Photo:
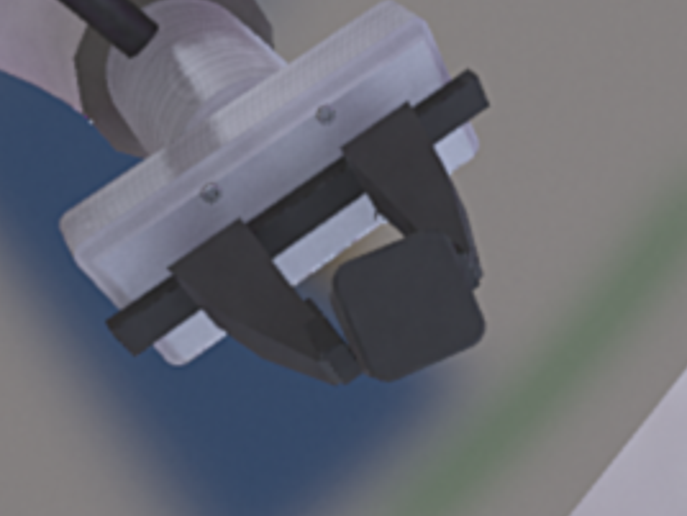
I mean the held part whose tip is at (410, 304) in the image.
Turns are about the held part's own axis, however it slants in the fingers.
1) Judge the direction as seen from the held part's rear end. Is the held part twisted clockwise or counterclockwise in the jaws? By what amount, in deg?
Counterclockwise, 13°
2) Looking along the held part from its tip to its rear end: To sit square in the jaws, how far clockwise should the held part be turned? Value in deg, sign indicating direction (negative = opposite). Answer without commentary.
-13
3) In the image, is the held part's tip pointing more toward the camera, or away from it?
Toward
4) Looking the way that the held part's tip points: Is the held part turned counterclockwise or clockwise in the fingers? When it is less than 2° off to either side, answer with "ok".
Counterclockwise
